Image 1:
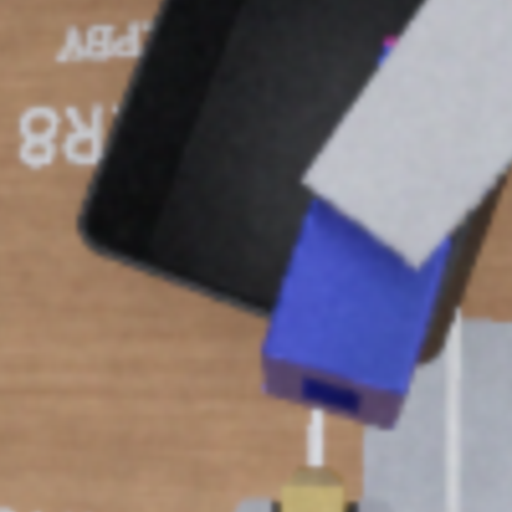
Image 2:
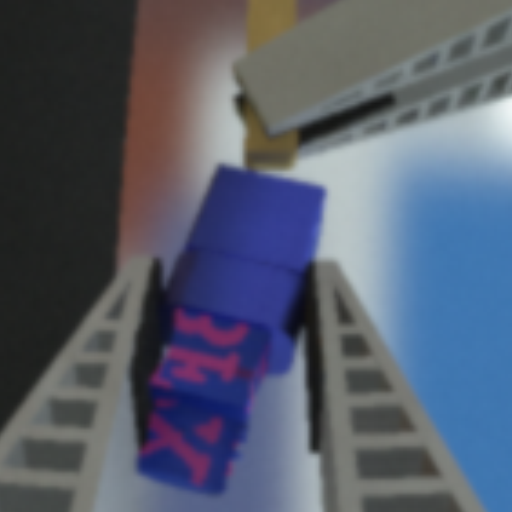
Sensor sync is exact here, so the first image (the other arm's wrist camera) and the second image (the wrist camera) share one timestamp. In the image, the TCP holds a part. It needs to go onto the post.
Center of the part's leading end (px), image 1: x=330, y=395
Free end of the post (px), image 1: x=314, y=468
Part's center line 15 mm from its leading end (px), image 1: x=365, y=282
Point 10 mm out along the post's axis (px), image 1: x=314, y=385
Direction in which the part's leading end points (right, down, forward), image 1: [-0.28, 0.91, -0.31]
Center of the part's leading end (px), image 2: x=269, y=204
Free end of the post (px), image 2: x=270, y=166
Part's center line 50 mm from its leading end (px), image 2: x=190, y=441
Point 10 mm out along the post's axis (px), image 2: x=269, y=214
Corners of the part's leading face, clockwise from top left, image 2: x=216, y=161, x=327, y=185, x=319, y=244, x=216, y=221
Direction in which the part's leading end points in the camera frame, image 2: [0.23, -0.65, 0.72]
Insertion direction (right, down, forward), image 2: [0.00, -0.86, 0.50]
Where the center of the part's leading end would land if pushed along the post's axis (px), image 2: x=270, y=162
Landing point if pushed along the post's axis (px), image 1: x=330, y=468

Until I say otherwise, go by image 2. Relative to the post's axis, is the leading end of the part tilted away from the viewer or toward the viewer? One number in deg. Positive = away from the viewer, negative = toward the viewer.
17

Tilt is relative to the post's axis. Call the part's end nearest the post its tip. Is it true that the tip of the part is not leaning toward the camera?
Yes

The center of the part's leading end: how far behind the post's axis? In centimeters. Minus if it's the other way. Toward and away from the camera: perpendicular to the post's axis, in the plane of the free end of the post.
-0.19
